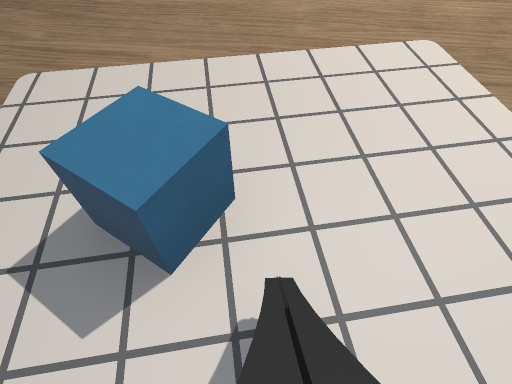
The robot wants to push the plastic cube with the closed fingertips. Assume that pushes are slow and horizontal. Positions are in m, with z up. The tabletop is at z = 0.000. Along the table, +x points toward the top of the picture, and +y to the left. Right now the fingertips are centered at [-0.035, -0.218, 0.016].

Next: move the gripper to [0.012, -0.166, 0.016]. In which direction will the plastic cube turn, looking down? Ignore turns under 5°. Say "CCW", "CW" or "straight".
straight

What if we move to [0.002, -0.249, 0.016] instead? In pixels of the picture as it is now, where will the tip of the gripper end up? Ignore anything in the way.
[336, 224]

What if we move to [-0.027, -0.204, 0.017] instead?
[247, 277]

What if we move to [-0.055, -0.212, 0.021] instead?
[266, 343]
